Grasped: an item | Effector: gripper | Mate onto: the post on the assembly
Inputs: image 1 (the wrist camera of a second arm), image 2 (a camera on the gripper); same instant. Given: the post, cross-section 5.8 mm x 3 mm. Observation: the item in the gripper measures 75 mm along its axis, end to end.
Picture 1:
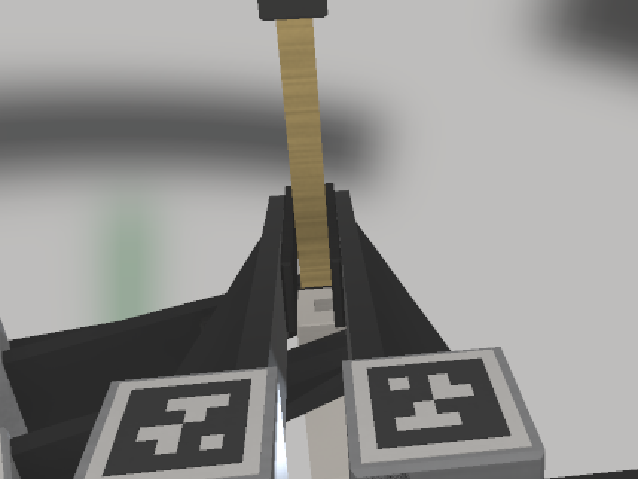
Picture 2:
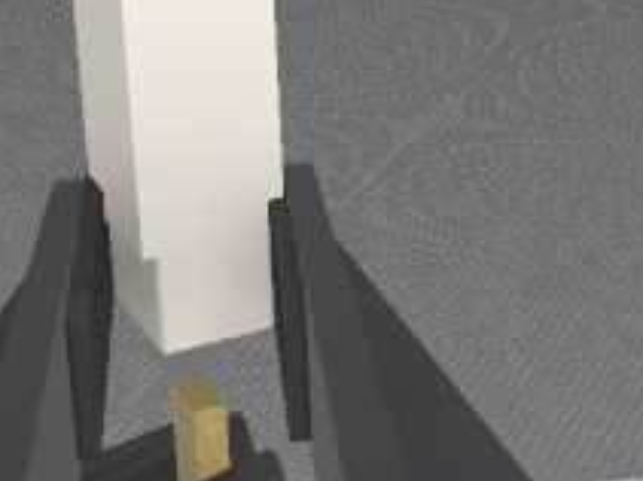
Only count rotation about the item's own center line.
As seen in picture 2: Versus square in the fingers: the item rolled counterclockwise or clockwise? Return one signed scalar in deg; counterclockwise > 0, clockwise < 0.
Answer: 20.8
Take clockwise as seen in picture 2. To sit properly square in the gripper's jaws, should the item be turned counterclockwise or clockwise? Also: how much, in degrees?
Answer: Clockwise, 20.8°
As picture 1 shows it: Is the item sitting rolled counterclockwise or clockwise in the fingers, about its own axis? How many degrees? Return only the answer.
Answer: Clockwise, 20.8°
